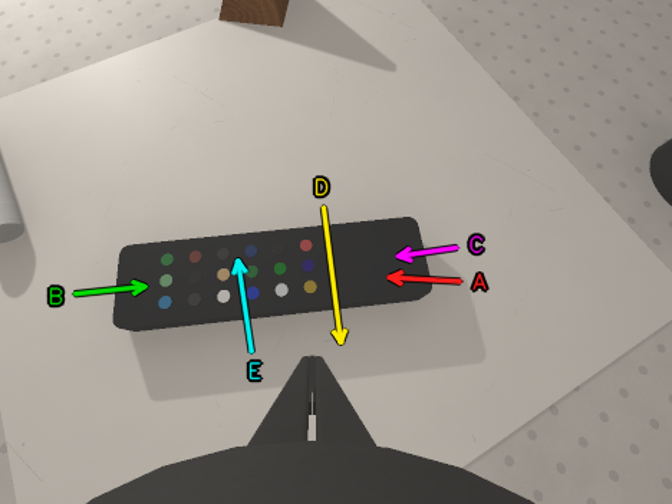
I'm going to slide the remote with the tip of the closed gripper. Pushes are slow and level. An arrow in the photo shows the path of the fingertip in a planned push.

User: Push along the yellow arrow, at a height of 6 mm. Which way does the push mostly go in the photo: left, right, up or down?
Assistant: down

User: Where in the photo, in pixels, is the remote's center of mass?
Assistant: (274, 273)

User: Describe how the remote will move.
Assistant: It slides, and turns clockwise by about 40° (seen from above).
